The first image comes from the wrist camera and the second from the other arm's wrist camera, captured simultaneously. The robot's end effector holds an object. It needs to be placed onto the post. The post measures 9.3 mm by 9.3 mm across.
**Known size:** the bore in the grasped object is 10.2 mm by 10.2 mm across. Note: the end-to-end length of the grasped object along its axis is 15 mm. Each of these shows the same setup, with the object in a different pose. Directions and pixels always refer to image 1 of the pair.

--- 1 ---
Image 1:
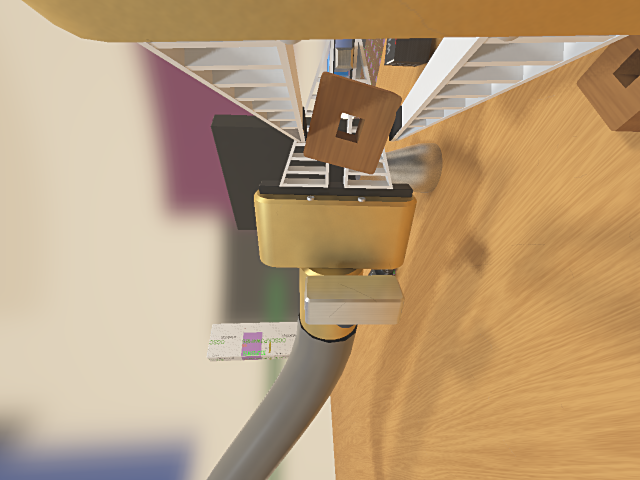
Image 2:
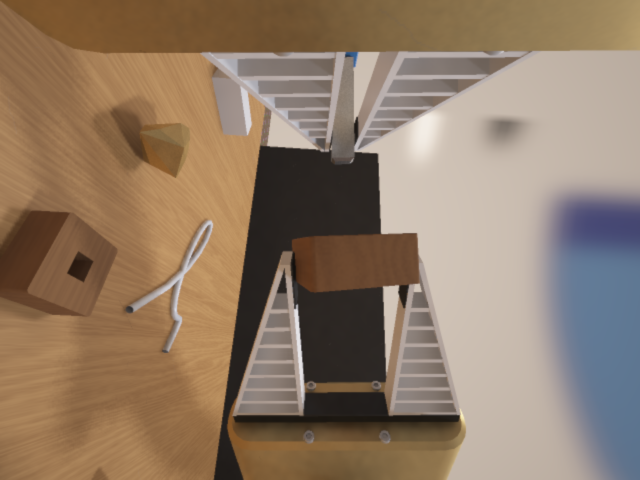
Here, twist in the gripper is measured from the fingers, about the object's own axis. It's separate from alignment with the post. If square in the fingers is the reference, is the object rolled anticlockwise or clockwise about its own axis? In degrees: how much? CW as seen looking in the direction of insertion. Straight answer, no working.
15.4 deg clockwise
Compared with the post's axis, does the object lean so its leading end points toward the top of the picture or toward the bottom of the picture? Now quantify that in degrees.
4.9 deg up
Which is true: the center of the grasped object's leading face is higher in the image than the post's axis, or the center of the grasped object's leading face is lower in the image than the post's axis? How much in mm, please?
28 mm lower
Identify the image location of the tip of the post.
(344, 57)
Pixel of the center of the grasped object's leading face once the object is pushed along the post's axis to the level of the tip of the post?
(343, 115)

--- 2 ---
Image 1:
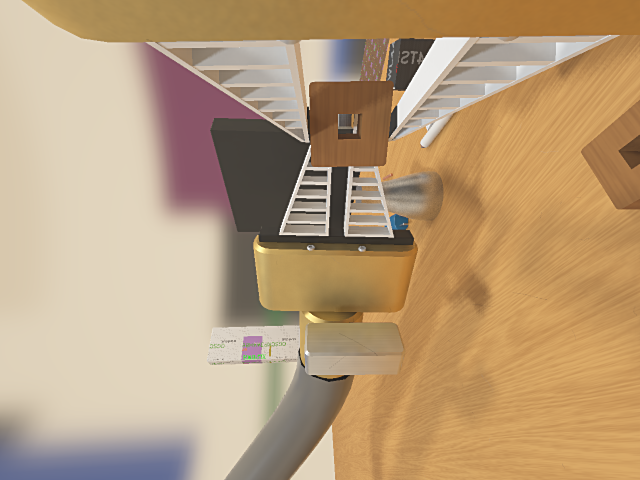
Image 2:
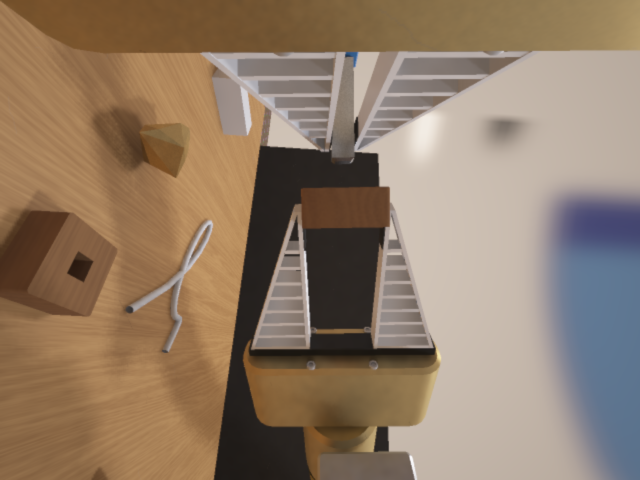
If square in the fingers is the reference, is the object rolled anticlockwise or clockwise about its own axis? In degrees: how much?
0.0 deg
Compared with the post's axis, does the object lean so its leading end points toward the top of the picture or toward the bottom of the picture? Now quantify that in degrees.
0.0 deg
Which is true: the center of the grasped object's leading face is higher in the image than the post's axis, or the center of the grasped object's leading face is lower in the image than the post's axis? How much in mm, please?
0 mm
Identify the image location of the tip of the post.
(345, 119)
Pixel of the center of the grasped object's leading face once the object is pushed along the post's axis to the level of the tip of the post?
(345, 119)
